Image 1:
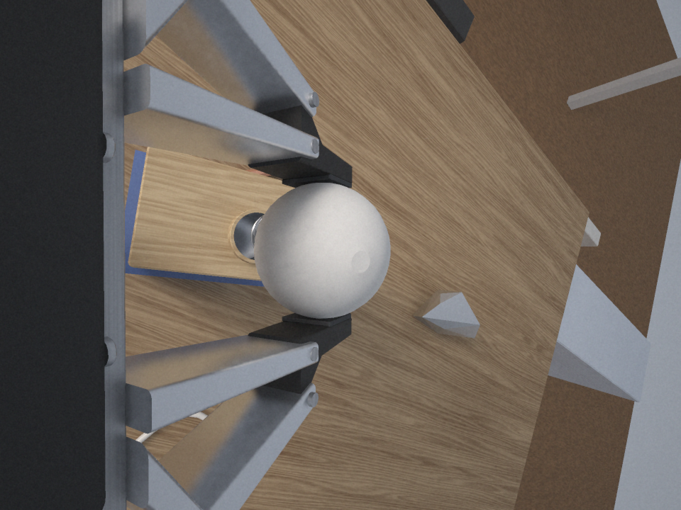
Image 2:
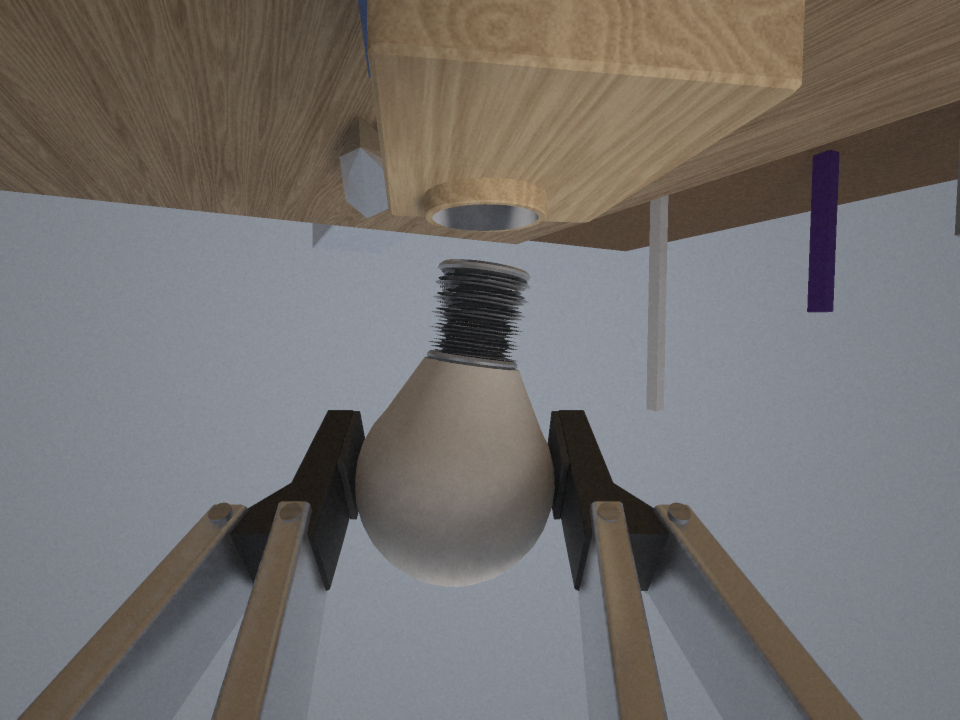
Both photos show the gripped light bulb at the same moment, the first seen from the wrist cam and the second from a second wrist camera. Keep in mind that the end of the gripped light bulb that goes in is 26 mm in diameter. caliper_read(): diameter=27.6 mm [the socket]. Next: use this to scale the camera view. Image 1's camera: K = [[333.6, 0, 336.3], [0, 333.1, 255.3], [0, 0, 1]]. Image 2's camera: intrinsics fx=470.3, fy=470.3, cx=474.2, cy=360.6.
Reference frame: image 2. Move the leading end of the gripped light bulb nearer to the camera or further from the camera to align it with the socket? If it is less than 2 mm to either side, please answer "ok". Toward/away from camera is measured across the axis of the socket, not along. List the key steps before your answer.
Image 2: leading end at (485, 268), socket at (485, 219)
Image 1: leading end at (272, 235), socket at (257, 236)
Let g be the gap along the axis, d the offset away from image 2's camera, and s the offset to the right in image 2
s ≈ -0.1 mm
In image 2 it looks 12.9 mm out along the axis: 0.97 g + 0.24 d = 12.9
In image 1 it looks 7.8 mm out along the axis: 0.32 g + 0.94 d + 0.1 s = 7.8
Solving: g = 12.3 mm, d = 4.1 mm
Answer: Nearer
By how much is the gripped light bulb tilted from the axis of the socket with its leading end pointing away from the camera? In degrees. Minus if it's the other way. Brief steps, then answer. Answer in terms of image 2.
If it were straight, the gripped light bulb would be seen about 82° from end-on
It's seen about 81° from end-on
Its rear end leans 82 - 81 = 1° nearer to the camera, so its leading end points further from the camera
Answer: 1
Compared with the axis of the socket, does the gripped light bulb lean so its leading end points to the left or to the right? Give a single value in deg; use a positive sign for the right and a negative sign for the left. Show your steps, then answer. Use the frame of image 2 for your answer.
Leading end at (485, 268)
50 mm back along its center line: (459, 449)
If it were straight, that would be at (484, 450)
The difference has a component of 25.1 px to the left
At about 3.62 px/mm, that's 25.1 / 3.62 = 6.9 mm
Its rear end leans asin(6.9 / 50) = 8° that way, so its leading end points to the right
Answer: 8
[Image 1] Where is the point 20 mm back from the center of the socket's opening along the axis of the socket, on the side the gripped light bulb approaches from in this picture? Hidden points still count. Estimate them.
(270, 235)
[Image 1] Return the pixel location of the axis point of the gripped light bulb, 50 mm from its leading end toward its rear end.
(313, 248)
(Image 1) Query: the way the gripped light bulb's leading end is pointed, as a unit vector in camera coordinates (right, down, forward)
[-0.51, -0.15, 0.84]
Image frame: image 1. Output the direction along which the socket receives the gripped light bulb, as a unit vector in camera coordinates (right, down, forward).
[-0.53, -0.02, 0.85]
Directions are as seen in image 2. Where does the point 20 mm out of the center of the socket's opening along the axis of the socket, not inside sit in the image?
(485, 296)
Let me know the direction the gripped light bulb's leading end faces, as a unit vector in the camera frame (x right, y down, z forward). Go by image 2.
[0.14, -0.99, -0.04]
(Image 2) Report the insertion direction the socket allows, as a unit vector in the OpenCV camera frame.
[0.00, -1.00, -0.05]
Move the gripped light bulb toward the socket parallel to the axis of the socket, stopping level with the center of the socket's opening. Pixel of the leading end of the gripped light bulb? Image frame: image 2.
(485, 222)
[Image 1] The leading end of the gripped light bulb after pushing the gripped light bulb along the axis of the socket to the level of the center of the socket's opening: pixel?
(264, 236)
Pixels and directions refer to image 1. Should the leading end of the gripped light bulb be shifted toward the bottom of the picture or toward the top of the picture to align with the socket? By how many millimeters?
Up, 0.5 mm
